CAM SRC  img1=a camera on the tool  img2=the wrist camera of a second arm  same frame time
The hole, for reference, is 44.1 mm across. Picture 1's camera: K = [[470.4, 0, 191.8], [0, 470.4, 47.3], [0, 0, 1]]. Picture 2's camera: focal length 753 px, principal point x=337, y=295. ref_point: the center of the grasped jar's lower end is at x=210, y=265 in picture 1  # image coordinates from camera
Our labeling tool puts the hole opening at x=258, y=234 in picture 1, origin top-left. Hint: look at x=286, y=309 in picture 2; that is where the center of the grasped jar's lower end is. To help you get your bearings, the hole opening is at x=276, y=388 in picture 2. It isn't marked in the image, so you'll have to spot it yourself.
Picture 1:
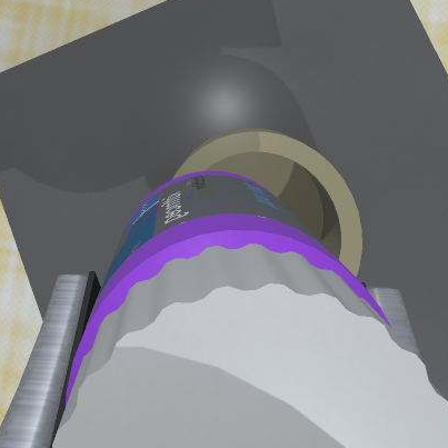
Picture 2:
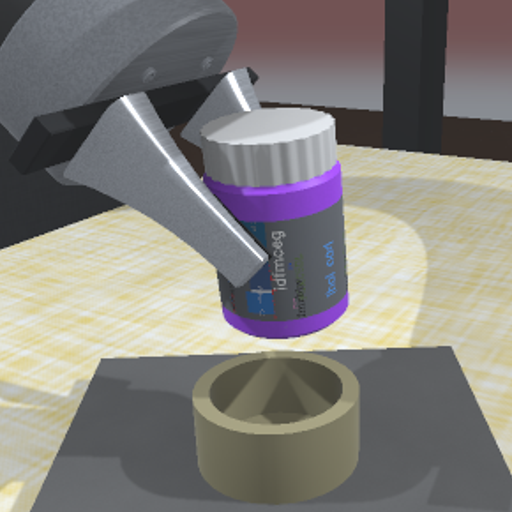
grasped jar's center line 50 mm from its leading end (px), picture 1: x=242, y=420
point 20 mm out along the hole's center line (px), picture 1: x=264, y=258
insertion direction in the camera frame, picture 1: [0.07, 0.12, 0.99]
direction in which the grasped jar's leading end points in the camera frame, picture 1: [-0.03, 0.10, 0.99]
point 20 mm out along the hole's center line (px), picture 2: x=274, y=333
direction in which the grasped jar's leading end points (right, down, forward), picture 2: [0.06, 0.88, 0.47]
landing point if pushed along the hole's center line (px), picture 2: x=288, y=371
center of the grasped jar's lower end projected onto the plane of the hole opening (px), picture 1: x=213, y=236

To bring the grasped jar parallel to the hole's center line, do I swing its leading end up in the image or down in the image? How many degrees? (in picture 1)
down, 1 deg

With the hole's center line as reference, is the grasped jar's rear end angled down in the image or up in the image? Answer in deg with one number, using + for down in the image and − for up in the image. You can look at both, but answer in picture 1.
+1

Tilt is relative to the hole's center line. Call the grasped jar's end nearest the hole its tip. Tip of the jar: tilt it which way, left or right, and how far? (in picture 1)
6° to the right

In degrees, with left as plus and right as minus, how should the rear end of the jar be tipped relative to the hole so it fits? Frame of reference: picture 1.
+6°

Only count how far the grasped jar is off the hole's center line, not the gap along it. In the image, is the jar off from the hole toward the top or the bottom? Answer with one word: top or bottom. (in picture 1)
bottom

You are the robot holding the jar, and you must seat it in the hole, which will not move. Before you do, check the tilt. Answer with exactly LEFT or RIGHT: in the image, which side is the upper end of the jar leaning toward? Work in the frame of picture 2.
LEFT

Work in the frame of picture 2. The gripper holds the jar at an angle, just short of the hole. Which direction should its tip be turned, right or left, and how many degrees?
Left, 4 degrees
